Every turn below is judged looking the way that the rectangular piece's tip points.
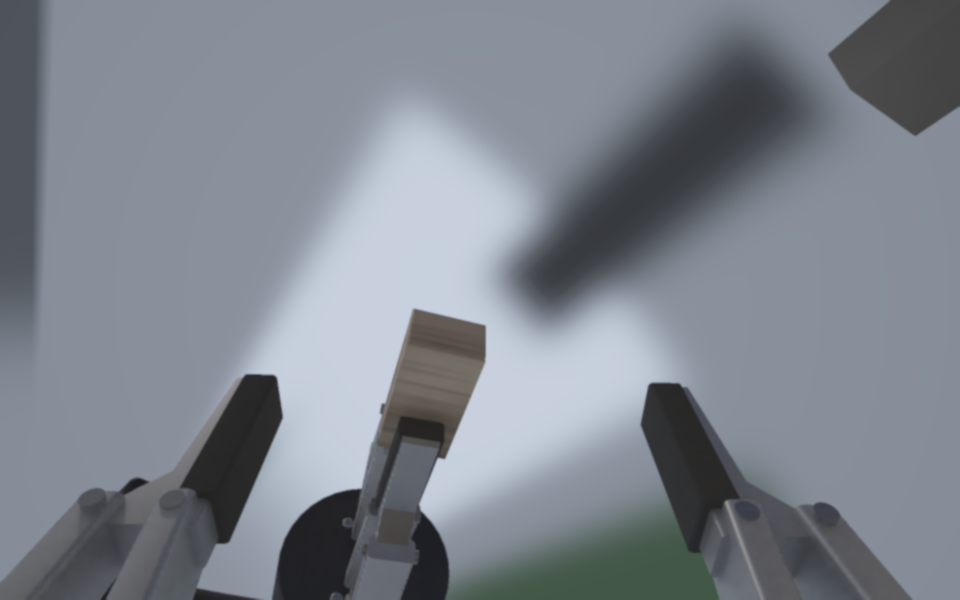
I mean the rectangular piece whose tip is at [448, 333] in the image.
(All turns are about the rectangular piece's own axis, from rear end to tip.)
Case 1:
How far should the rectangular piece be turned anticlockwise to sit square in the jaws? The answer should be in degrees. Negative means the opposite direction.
-3
